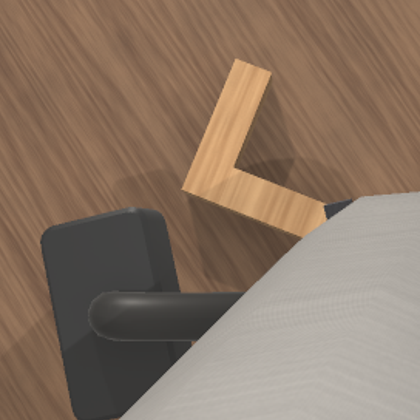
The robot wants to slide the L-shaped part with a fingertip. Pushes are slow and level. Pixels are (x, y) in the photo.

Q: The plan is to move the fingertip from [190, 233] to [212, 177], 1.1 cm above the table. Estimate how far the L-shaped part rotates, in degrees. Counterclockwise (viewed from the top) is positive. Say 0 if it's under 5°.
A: -20
